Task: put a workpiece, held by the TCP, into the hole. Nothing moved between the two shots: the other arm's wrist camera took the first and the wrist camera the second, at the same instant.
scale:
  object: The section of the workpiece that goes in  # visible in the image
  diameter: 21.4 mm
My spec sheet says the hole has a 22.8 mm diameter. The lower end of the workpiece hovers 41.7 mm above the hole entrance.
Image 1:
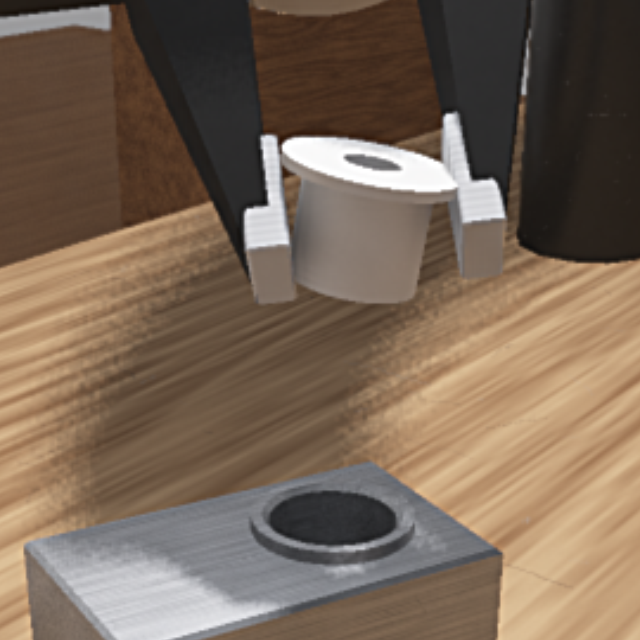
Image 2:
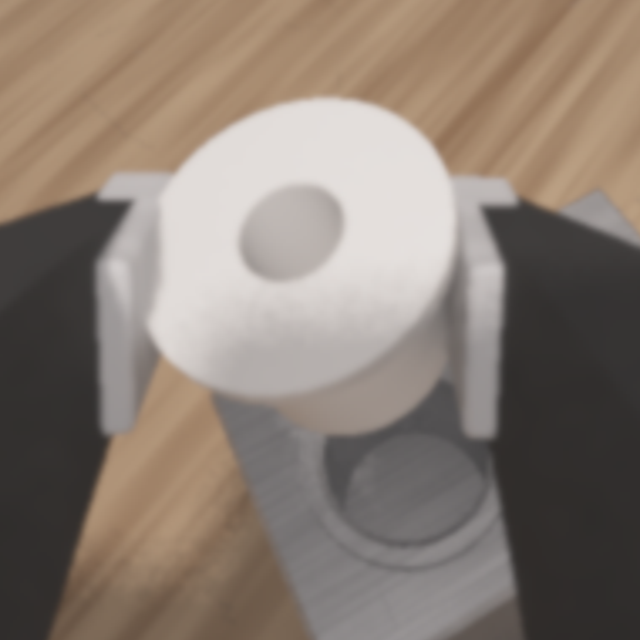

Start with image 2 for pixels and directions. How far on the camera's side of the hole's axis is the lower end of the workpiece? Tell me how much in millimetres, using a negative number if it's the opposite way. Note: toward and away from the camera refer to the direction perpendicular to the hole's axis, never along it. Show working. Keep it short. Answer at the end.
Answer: Image 2: lower end at (350, 327), hole at (404, 447)
Image 1: lower end at (351, 280), hole at (333, 513)
Let g be the gap along the axis, d the offset away from image 2's camera, and s the offset to the right in image 2
s ≈ -3.1 mm
In image 2 it looks 12.0 mm out along the axis: 0.33 g + 0.94 d + 0.03 s = 12.0
In image 1 it looks 38.4 mm out along the axis: 0.89 g - 0.43 d - 0.12 s = 38.4
Solving: g = 41.8 mm, d = -1.8 mm
Answer: 1.8
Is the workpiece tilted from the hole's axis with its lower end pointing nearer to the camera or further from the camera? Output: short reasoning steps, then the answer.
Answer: Lower end at (350, 327)
10 mm back along its center line: (322, 282)
If it were straight, that would be at (338, 280)
The difference has a component of 3.2 px further from the camera
At about 9.53 px/mm, that's 3.2 / 9.53 = 0.3 mm
Its back end leans asin(0.3 / 10) = 2° that way, so its lower end points nearer to the camera
Answer: Nearer
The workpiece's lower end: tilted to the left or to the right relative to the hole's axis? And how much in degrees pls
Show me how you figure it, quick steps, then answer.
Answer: Lower end at (350, 327)
10 mm back along its center line: (322, 282)
If it were straight, that would be at (338, 280)
The difference has a component of 16.3 px to the left
At about 10.6 px/mm, that's 16.3 / 10.6 = 1.5 mm
Its back end leans asin(1.5 / 10) = 9° that way, so its lower end points to the right
Answer: 9° right
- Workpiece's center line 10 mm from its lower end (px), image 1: (362, 221)
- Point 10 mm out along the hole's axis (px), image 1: (333, 461)
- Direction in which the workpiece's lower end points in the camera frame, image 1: [-0.19, 0.87, 0.46]
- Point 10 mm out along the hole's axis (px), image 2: (399, 420)
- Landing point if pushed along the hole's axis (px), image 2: (385, 464)
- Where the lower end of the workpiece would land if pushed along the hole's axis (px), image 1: (347, 507)
